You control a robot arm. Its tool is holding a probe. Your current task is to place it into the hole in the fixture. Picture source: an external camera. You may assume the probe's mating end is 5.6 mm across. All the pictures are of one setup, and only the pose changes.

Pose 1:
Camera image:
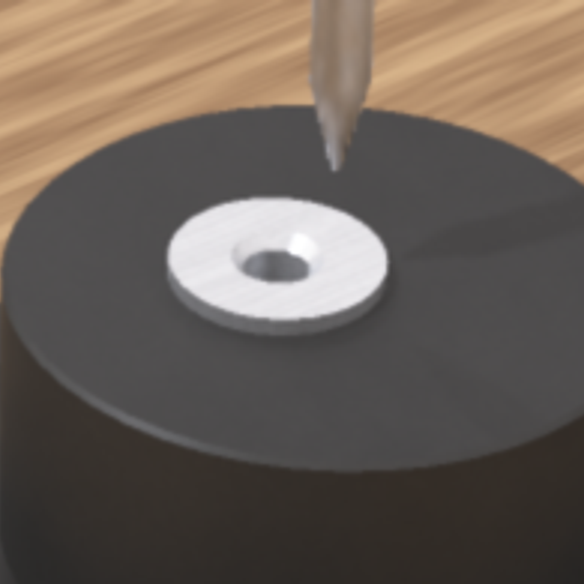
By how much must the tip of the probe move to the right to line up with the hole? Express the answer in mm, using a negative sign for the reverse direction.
-5
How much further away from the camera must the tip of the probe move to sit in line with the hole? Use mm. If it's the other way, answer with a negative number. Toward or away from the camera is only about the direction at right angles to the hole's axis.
-2
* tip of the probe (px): (336,169)
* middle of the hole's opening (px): (277,257)

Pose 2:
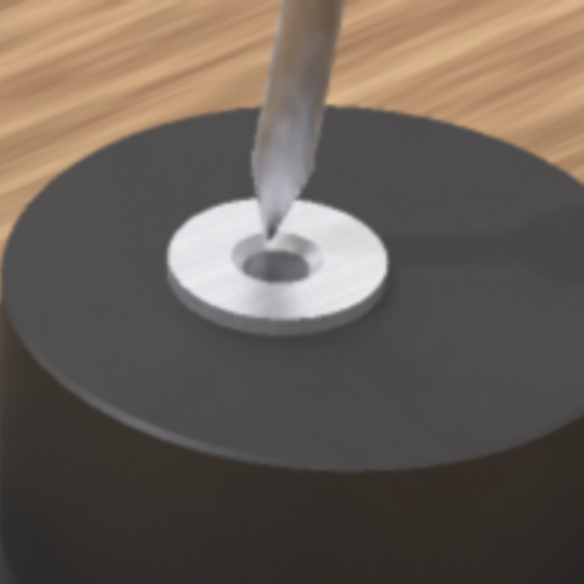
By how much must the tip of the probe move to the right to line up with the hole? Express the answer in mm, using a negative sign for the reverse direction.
1
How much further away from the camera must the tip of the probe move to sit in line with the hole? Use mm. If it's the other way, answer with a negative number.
-3
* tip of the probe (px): (268,238)
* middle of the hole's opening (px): (277,257)

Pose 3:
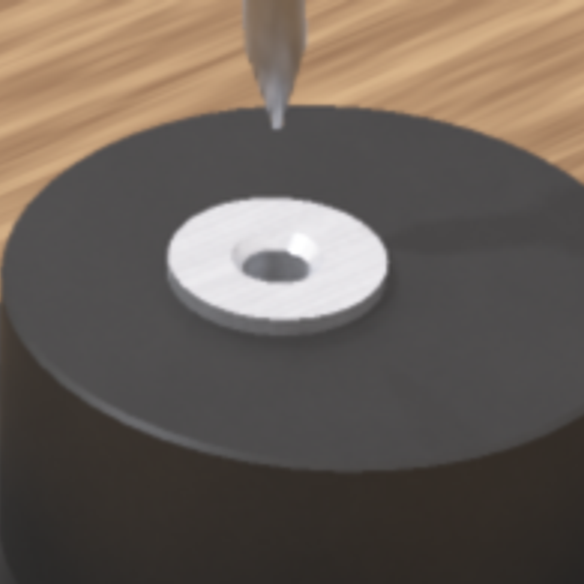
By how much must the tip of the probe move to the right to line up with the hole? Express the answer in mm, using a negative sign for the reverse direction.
1
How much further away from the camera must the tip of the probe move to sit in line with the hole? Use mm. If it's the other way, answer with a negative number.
-3
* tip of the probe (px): (277,126)
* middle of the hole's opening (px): (277,257)

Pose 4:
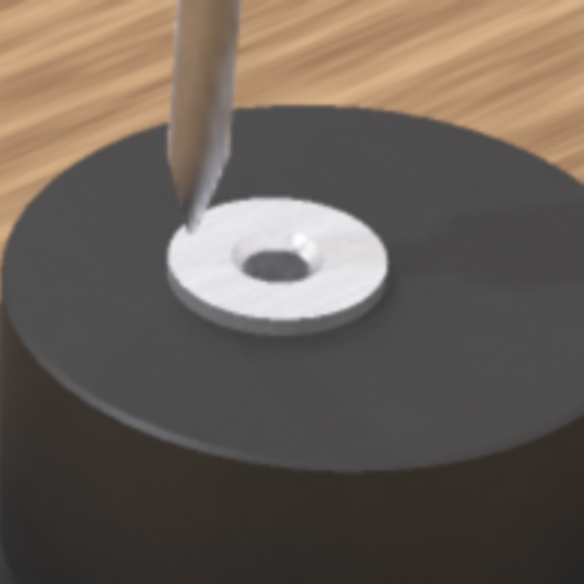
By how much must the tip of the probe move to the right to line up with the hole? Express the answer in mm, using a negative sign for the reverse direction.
8
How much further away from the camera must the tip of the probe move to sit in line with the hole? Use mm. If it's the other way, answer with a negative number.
2
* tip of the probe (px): (191,232)
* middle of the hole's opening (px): (277,257)

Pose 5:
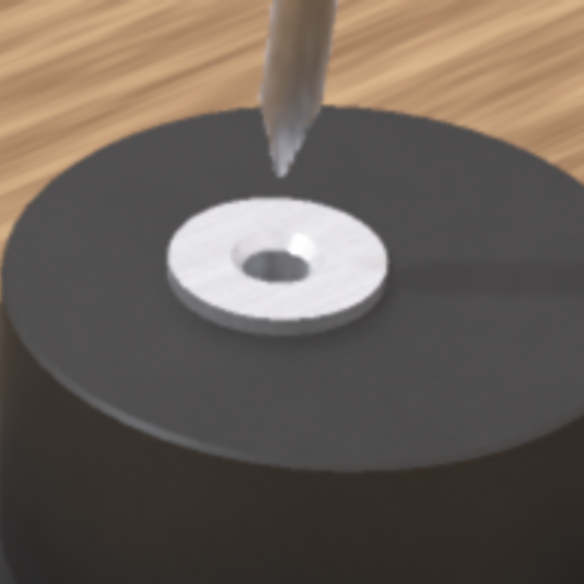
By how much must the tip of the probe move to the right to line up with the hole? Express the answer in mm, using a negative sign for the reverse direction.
0
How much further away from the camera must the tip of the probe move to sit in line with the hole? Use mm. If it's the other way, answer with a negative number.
3
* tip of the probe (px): (280,173)
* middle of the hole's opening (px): (277,257)

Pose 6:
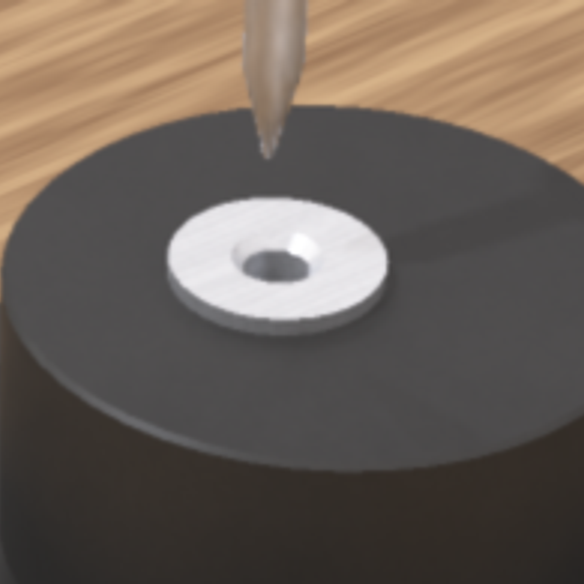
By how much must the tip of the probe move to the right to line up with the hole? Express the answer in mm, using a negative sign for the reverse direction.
2
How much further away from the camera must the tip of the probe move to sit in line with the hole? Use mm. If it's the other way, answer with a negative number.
0
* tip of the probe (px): (268,156)
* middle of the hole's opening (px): (277,257)

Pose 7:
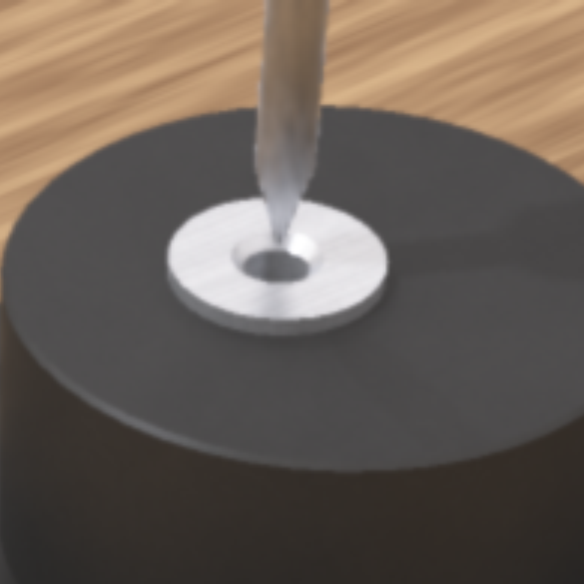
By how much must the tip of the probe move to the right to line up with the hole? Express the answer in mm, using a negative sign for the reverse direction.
0
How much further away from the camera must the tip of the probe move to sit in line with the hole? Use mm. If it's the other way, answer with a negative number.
0
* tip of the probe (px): (278,242)
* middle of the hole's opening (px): (277,257)
